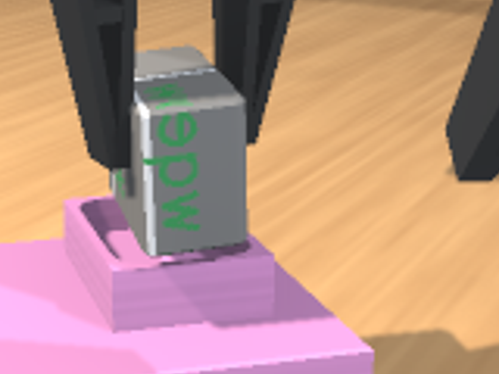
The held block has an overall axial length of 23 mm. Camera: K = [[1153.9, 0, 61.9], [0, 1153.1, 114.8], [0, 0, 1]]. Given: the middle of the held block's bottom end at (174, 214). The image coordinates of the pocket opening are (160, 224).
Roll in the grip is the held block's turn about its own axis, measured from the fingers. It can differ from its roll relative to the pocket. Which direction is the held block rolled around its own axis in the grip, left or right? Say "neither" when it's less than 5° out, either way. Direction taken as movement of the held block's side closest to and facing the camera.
left
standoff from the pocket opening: 4.8 mm
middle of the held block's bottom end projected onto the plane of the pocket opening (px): (174, 243)

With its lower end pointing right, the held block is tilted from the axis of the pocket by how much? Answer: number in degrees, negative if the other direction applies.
2
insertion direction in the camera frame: [0.03, 0.97, 0.23]
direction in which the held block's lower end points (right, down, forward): [0.07, 0.93, 0.36]

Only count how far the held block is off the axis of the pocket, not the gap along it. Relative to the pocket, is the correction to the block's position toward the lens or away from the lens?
Away from the lens

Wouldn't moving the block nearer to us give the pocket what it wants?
No
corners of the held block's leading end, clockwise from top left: (112, 187), (197, 175), (245, 244), (149, 258)
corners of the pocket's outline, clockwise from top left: (73, 201), (194, 190), (261, 252), (119, 266)

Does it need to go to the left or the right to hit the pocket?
left

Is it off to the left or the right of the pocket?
right

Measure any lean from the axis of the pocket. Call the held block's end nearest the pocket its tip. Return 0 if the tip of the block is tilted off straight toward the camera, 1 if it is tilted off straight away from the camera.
1
